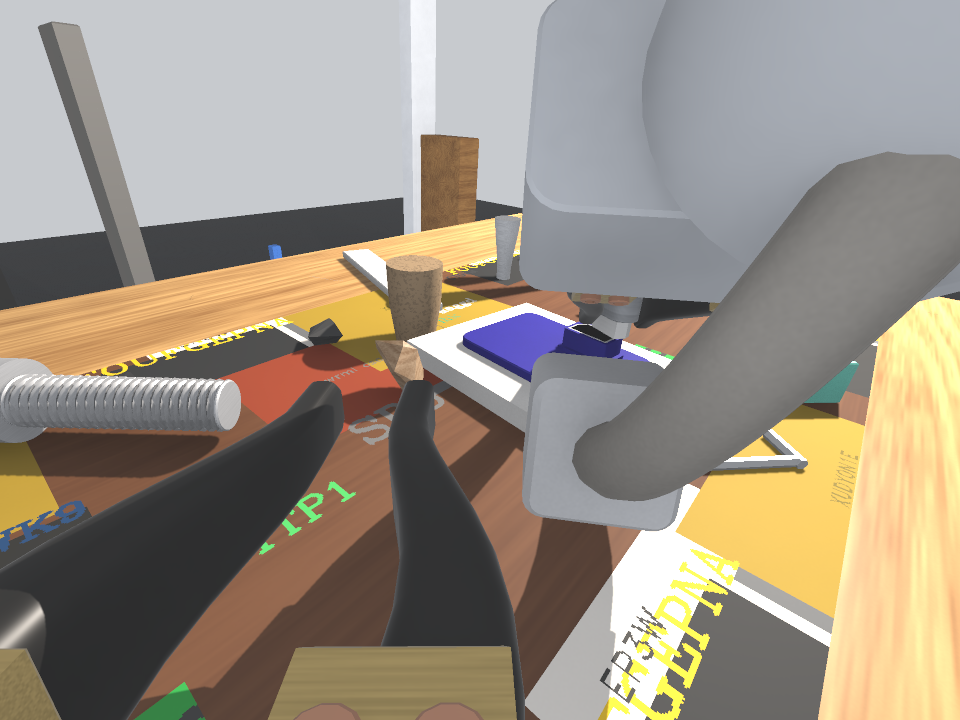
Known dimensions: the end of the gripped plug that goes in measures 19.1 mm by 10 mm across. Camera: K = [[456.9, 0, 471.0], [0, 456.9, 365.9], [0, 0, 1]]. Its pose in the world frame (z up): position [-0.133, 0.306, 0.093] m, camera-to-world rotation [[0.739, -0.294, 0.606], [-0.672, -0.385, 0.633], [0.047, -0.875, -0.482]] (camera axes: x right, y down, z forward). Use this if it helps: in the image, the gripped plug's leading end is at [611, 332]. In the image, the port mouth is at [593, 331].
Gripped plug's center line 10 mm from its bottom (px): [615, 311]
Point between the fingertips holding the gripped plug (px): [613, 312]
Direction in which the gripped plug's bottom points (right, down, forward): [-0.08, 0.92, 0.38]
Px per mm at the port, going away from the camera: 0.8
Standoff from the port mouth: 3.2 mm
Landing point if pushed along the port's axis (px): [609, 338]
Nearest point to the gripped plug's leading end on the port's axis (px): [594, 325]
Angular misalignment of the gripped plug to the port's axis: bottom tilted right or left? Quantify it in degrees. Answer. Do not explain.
0.0°
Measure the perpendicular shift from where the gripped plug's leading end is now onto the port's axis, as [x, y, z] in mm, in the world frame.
[0.1, 9.1, 0.0]
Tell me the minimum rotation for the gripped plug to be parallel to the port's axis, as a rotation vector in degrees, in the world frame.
[3, -6, 0]
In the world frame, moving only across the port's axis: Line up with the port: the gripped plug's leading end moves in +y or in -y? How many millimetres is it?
9.1 mm +y
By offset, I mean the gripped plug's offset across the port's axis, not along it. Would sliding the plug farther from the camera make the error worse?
No
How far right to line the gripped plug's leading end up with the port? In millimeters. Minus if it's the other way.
-7.9
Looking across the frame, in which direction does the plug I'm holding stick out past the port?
To the right.
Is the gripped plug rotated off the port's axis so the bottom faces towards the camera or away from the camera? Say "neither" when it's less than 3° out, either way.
Towards
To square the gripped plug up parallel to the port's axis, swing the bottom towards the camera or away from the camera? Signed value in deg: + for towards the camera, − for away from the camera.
-6.5
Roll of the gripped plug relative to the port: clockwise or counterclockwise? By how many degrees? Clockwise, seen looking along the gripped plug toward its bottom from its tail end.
25.3° clockwise
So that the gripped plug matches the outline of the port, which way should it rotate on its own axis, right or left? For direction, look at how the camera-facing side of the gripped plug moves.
Right
